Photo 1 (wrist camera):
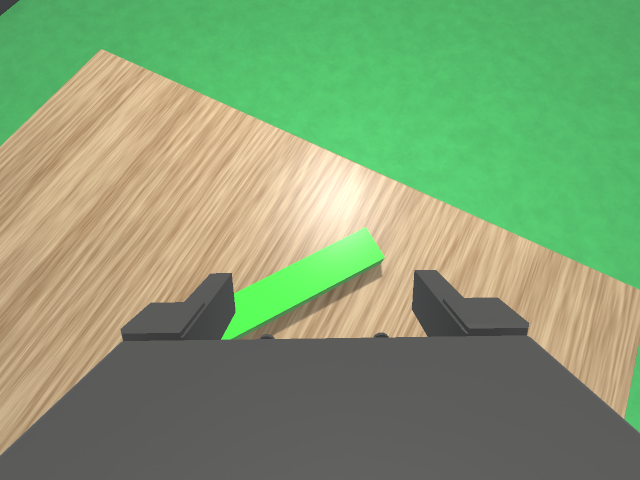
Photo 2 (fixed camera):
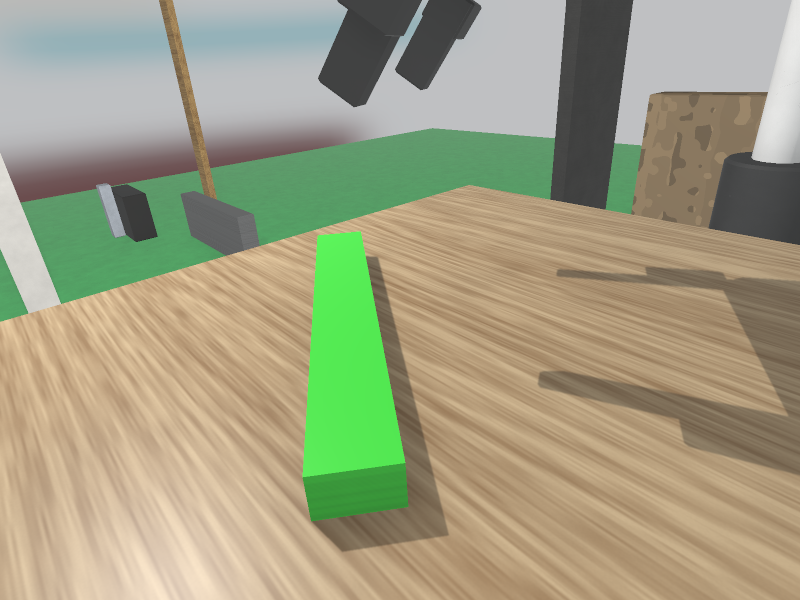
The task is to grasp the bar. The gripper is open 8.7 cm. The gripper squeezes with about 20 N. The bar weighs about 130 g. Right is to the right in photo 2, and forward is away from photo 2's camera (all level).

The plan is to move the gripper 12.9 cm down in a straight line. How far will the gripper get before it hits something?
About 9.4 cm
